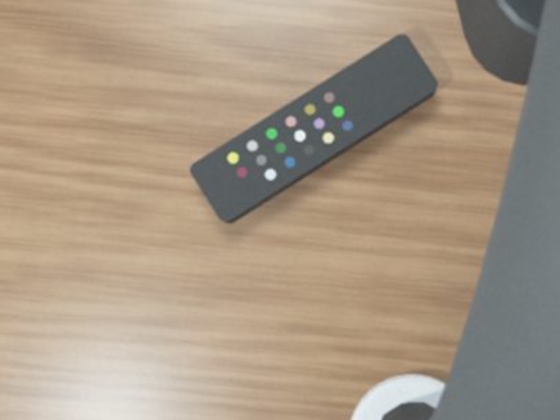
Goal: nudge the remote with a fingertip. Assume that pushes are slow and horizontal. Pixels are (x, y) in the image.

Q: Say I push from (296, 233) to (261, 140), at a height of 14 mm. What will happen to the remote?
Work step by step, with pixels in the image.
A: In the image, it goes mostly up.
The center of mass is at (315, 129).
The push's line passes left of the center of mass.
Pushing up, left of the center of mass, turns it clockwise.
Answer: It slides, and turns clockwise by about 25° (seen from above).
